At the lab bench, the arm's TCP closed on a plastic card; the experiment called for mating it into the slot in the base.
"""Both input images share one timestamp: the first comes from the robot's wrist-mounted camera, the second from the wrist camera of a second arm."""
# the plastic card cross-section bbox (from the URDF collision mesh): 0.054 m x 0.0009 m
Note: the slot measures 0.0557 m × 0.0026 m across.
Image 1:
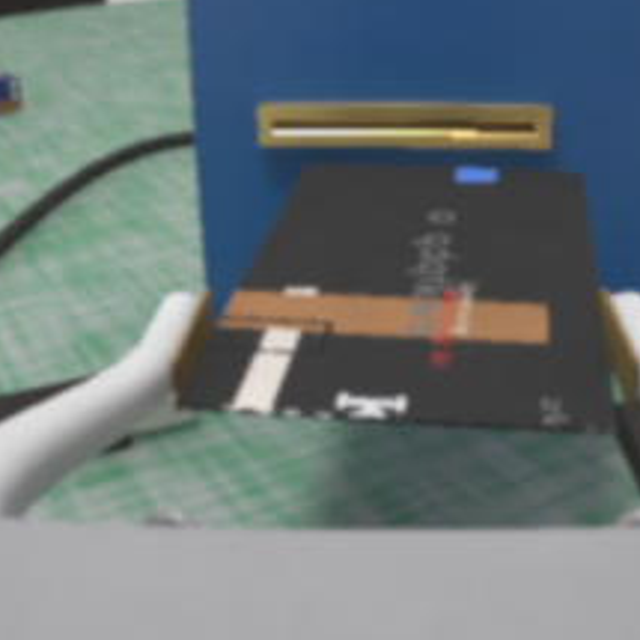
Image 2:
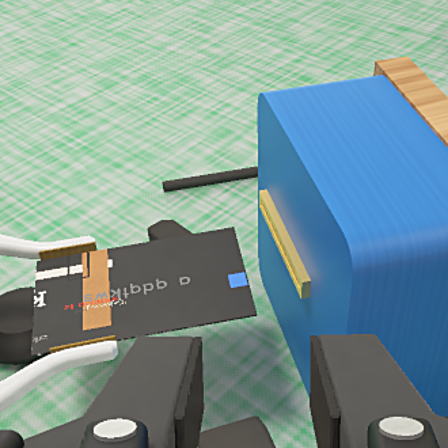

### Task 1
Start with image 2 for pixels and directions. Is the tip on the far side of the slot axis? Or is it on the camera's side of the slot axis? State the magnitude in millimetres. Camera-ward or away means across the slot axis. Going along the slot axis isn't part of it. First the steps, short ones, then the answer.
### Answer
Image 2: tip at [244, 268], slot at [278, 241]
Image 1: tip at [443, 168], slot at [404, 126]
Let g be the gap along the axis, d the offset away from image 2's camera, and s the offset downward in image 2
s ≈ 8.5 mm
In image 2 it looks 15.4 mm out along the axis: 0.97 g + 0.23 d = 15.4
In image 1 it looks 8.6 mm across the axis (right is positive): -0.67 d + 0.75 s = 8.6
Solving: g = 16.7 mm, d = -3.3 mm
Answer: Camera's side, 3.3 mm
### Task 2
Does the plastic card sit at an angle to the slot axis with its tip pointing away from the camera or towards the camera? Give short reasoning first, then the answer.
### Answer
If it were straight, the plastic card would be seen about 80° from end-on
It's seen about 86° from end-on
Its tail end leans 86 - 80 = 6° away from the camera, so its tip points towards the camera
Answer: Towards
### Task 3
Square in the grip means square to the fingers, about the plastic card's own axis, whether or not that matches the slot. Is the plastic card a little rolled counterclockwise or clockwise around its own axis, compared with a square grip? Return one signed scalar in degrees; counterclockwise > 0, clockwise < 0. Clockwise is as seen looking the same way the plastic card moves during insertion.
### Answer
0
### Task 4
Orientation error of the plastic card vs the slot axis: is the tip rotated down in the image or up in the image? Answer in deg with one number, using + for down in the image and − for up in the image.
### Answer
0
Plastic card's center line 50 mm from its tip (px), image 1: [419, 284]
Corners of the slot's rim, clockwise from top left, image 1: [272, 121], [537, 122], [536, 134], [272, 132]
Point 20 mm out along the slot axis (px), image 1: [401, 153]
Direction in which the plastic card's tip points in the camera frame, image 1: [0.11, -0.46, 0.88]
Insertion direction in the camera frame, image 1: [0.03, -0.41, 0.91]
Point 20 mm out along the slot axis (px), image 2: [231, 249]
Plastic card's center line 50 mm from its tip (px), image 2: [123, 289]
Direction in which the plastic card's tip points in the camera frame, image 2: [0.98, -0.18, 0.05]
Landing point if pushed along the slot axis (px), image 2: [284, 261]
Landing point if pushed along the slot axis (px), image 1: [443, 145]
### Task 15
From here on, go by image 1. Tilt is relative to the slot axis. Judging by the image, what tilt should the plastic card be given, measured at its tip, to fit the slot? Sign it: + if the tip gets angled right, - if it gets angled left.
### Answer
-4°
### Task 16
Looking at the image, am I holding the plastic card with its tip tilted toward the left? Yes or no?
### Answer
No
